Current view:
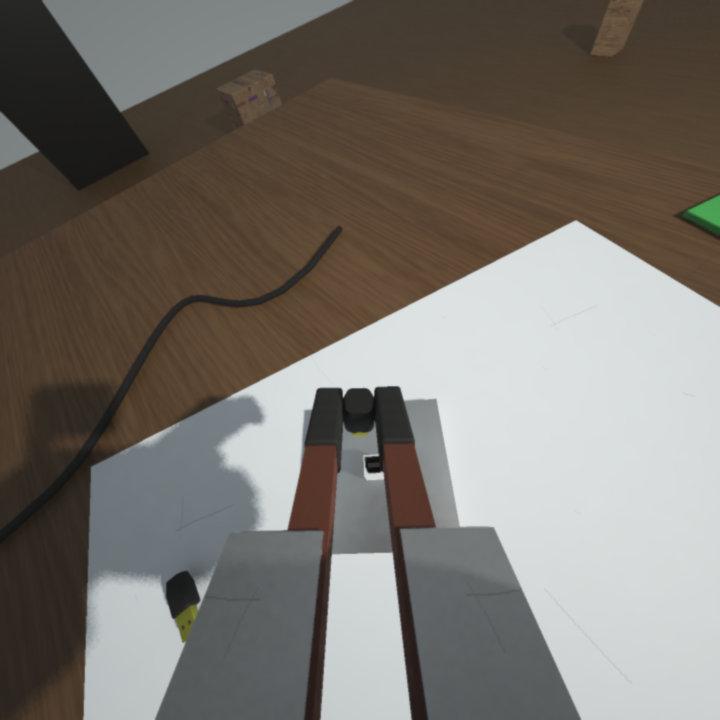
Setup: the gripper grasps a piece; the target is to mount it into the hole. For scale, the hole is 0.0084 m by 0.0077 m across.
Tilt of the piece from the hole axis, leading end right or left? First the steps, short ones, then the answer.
Leading end at (359, 428)
20 mm back along its center line: (358, 410)
If it were straight, that would be at (350, 411)
The difference has a component of 8.4 px right
At about 2.76 px/mm, that's 8.4 / 2.76 = 3.0 mm
Its back end leans asin(3.0 / 20) = 9° that way, so its leading end points left
Answer: Left

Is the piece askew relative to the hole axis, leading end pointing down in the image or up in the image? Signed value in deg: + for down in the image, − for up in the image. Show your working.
Leading end at (359, 428)
20 mm back along its center line: (358, 410)
If it were straight, that would be at (350, 411)
The difference has a component of 1.0 px up in the image
At about 2.67 px/mm, that's 1.0 / 2.67 = 0.4 mm
Its back end leans asin(0.4 / 20) = 1° that way, so its leading end points down in the image
Answer: 1

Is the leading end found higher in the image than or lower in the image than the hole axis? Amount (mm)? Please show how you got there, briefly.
Leading end at (359, 428), hole at (373, 464)
Gap along the axis ≈ 44.9 mm
Pushed straight in, it lands at (372, 452)
Its miss has a component of 12.4 px up in the image
Scale that way ≈ 1.92 px/mm
Offset = 12.4 / 1.92 = 6.5 mm
Answer: Higher, 6.5 mm

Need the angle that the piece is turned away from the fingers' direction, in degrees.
56°

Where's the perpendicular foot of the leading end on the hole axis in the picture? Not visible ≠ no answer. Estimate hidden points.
(360, 443)
